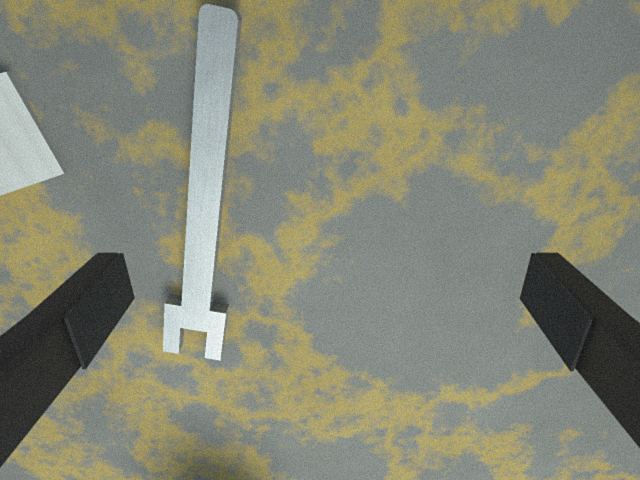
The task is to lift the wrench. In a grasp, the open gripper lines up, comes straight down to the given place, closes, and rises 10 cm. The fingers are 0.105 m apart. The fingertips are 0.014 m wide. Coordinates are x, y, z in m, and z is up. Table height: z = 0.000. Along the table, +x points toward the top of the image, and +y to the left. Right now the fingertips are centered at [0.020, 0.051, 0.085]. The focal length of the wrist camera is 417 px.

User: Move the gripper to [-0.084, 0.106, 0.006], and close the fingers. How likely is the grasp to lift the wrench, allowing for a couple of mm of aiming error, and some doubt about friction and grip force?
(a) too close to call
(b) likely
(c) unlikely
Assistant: a
